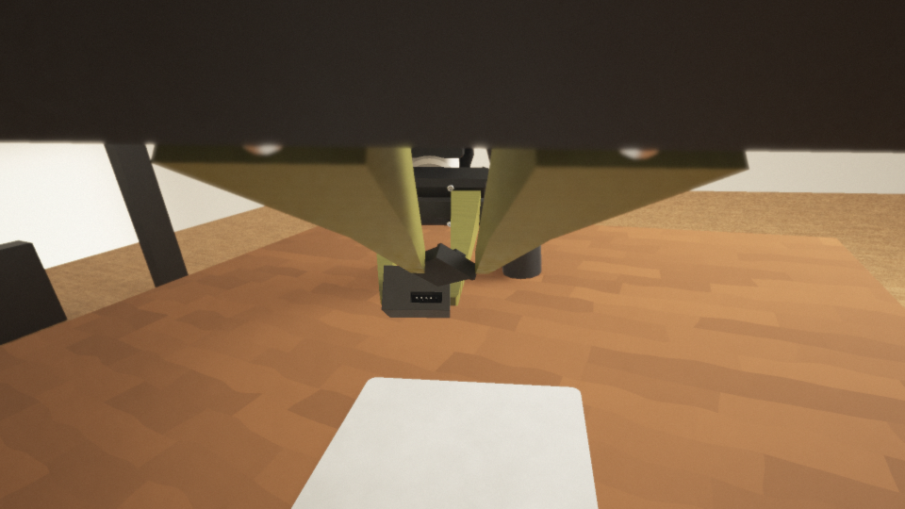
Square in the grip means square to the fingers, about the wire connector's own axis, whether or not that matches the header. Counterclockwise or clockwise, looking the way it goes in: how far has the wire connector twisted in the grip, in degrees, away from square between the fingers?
clockwise, 19.6 degrees

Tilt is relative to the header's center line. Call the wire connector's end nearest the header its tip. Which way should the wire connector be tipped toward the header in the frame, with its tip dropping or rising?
dropping

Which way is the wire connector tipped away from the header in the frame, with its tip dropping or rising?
rising

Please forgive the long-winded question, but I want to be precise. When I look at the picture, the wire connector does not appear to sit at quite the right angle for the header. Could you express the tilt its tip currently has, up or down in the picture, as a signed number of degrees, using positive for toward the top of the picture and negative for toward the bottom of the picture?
+2.1°

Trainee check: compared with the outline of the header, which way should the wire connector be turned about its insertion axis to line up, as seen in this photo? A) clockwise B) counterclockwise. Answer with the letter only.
B

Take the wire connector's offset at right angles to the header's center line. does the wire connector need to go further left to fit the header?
yes

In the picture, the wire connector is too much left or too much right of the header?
Too much right

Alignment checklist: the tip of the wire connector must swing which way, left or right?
right

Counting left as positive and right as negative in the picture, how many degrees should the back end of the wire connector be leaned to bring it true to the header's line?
34.3°
